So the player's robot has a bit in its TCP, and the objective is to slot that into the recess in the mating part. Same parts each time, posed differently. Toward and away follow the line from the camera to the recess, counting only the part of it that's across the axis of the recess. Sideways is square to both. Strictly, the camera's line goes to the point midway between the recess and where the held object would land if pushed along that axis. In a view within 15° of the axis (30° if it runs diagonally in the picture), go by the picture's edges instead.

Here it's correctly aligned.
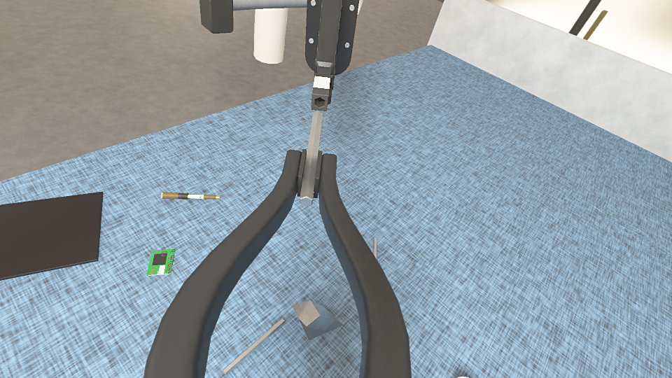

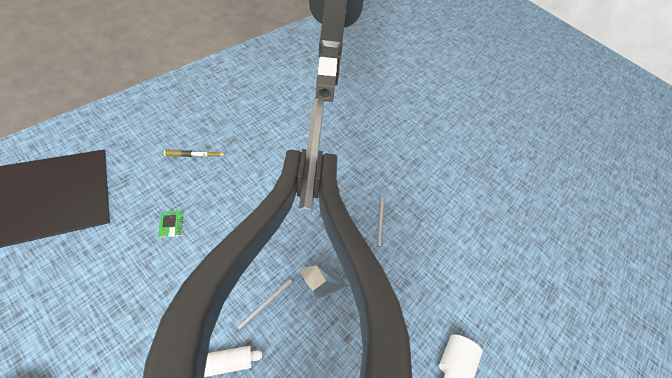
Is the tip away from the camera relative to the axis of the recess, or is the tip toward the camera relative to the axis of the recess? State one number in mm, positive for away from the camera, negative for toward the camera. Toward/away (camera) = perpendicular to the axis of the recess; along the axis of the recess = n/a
6.1
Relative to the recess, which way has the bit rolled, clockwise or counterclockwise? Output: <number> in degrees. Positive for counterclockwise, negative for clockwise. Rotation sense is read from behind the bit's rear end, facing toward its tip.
12
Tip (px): (318, 101)
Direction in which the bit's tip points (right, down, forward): [0.06, -0.84, 0.54]

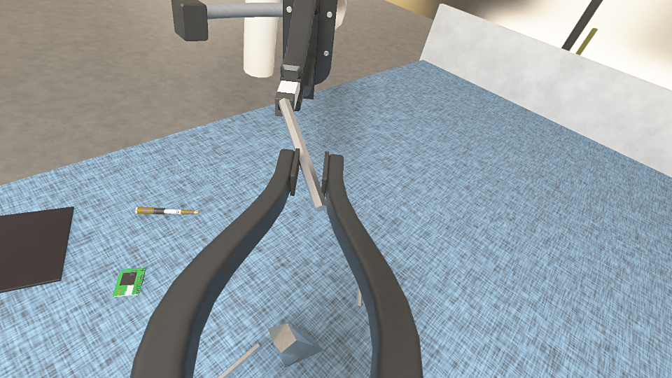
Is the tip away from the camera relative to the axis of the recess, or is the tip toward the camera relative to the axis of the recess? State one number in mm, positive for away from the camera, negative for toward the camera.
-4.6
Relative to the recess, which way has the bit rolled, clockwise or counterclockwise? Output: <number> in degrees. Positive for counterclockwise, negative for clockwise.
0
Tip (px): (283, 101)
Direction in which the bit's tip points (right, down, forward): [-0.32, -0.81, 0.49]

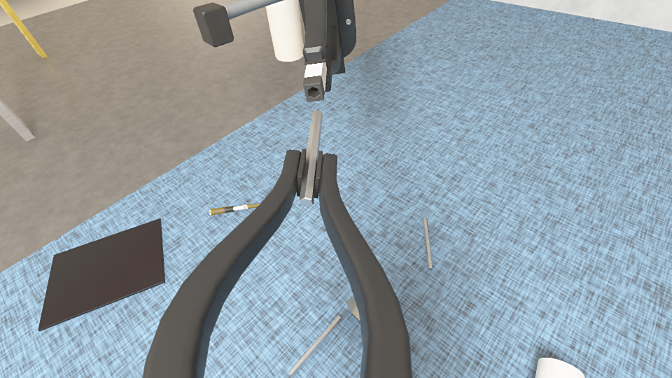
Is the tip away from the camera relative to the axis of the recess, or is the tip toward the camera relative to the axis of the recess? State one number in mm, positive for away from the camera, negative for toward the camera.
10.5
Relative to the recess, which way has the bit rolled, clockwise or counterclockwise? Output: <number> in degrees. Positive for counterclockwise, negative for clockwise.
0
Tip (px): (317, 114)
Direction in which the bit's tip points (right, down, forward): [0.03, -0.71, 0.71]

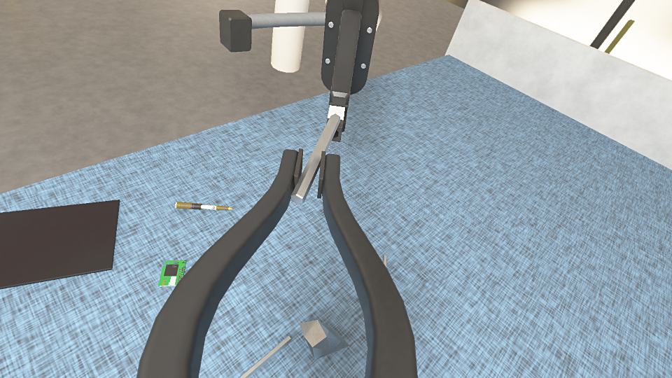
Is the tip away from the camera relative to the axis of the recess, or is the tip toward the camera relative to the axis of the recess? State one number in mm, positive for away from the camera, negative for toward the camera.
-12.9
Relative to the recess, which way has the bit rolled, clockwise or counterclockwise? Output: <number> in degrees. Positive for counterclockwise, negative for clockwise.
7
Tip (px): (335, 118)
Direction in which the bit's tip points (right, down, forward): [0.23, -0.66, 0.72]

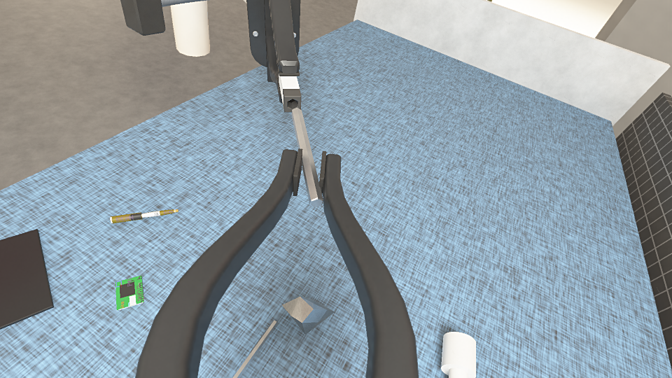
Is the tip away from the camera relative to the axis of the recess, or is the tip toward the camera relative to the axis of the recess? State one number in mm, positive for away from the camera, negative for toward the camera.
-1.2
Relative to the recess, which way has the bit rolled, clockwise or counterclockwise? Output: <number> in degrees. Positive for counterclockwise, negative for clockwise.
-6
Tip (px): (296, 111)
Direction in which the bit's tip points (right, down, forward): [-0.21, -0.72, 0.66]
